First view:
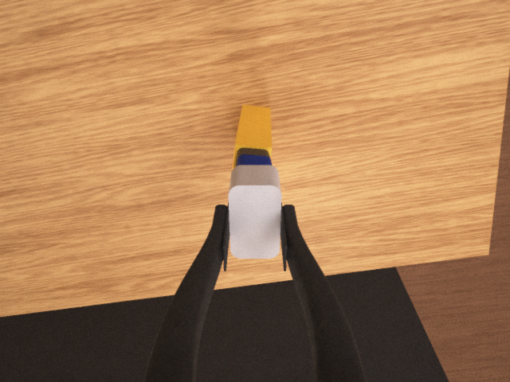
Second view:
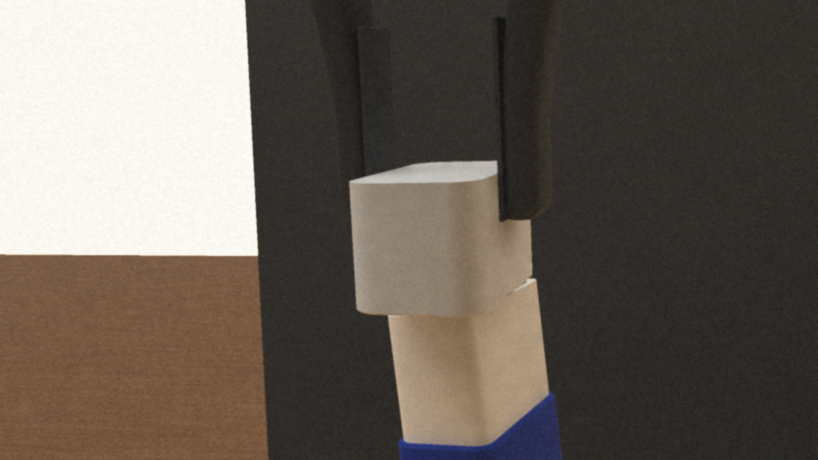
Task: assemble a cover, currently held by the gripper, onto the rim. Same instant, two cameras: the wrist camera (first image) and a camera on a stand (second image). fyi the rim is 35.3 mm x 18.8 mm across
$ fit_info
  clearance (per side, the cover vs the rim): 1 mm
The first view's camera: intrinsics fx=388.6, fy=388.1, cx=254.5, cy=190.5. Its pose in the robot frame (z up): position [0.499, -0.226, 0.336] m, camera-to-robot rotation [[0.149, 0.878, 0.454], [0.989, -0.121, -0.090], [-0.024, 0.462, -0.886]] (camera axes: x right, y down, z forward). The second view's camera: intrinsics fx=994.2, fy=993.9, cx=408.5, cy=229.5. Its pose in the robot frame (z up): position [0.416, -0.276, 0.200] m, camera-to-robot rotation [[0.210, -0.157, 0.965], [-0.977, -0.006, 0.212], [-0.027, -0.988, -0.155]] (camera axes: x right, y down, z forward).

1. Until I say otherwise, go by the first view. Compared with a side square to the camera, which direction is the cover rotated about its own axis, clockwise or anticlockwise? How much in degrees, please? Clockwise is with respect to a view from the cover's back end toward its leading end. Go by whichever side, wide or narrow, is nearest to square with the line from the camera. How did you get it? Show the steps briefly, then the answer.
Across its leading end, its midline runs from x=231, y=200 to x=278, y=200
Square to the camera, that would run from x=231, y=200 to x=278, y=200
So it's rolled about 0°
=> 0 degrees

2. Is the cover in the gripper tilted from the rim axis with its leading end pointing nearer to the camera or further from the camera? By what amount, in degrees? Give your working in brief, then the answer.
If it were straight, the cover would be seen about 30° from end-on
It's seen about 29° from end-on
Its back end leans 30 - 29 = 1° nearer to the camera, so its leading end points further from the camera
=> 1 degree further

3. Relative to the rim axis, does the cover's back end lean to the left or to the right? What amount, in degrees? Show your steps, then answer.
Leading end at x=254, y=200
20 mm back along its center line: x=254, y=220
If it were straight, that would be at x=258, y=221
The difference has a component of 3.4 px to the left
At about 2.11 px/mm, that's 3.4 / 2.11 = 1.6 mm
Its back end leans asin(1.6 / 20) = 5° that way, so its leading end points to the right
=> 5 degrees left

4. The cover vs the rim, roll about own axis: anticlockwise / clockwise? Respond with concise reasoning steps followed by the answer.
Across its leading end, its midline runs from x=231, y=200 to x=278, y=200
Matched to the rim, that would run from x=232, y=197 to x=277, y=202
So it's rolled about 7° anticlockwise
=> anticlockwise

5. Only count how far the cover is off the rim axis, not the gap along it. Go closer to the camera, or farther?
Farther.

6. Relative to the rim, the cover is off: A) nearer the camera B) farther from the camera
A

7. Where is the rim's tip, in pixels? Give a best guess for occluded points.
x=258, y=220

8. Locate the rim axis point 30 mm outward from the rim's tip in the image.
x=263, y=253

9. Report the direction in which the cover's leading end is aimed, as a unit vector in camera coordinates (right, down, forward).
[0.00, -0.47, 0.89]

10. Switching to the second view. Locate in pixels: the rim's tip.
x=465, y=296

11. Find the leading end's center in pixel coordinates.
x=449, y=291

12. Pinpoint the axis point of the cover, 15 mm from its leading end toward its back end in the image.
x=446, y=212

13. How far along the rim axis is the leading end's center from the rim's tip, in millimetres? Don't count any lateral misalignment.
3.9 mm

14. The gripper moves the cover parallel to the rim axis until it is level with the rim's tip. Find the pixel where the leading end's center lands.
x=452, y=311

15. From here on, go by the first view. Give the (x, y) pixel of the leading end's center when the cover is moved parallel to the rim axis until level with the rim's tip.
x=254, y=196

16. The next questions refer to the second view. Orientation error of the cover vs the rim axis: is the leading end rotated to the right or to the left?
left

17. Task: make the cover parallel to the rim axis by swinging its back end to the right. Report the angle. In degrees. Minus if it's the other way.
-4
